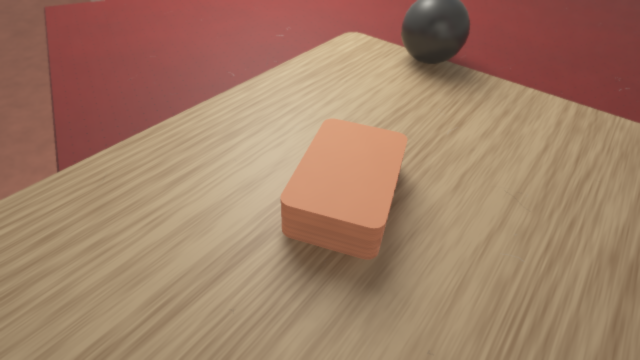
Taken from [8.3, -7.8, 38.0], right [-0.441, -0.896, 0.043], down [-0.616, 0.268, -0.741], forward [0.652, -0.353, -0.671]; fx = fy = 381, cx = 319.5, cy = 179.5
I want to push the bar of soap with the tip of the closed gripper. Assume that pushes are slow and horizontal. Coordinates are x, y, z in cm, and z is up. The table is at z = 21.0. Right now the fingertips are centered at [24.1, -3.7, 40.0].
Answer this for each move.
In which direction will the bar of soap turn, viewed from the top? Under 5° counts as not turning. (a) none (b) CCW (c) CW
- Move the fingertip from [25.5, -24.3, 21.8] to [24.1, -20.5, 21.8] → a
